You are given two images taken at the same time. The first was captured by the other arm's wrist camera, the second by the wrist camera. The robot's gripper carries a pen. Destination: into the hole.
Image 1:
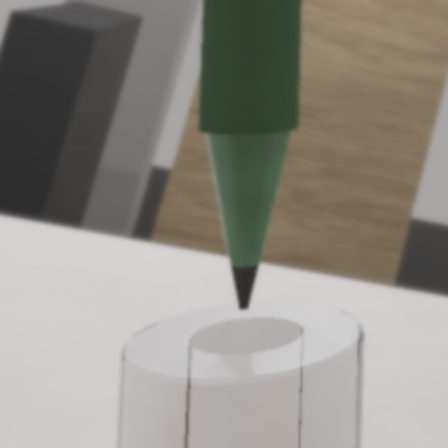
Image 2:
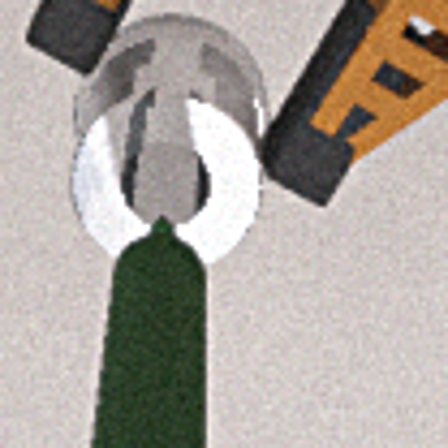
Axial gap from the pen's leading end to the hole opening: 1.4 mm
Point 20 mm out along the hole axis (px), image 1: [254, 127]
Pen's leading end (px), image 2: [162, 219]
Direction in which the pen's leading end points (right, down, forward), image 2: [0.00, -0.40, 0.92]
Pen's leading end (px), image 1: [243, 308]
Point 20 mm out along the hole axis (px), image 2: [161, 248]
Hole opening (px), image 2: [166, 185]
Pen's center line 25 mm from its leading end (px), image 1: [251, 62]
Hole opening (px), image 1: [247, 334]
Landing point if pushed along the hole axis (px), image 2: [163, 215]

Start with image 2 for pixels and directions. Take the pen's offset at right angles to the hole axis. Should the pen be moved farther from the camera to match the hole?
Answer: No

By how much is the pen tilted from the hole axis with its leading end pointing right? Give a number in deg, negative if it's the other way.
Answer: 0

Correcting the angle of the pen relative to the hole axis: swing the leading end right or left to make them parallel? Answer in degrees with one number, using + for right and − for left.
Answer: 0
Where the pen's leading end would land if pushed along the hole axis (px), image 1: [243, 323]

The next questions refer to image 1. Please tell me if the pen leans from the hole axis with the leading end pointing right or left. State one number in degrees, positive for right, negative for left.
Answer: 0
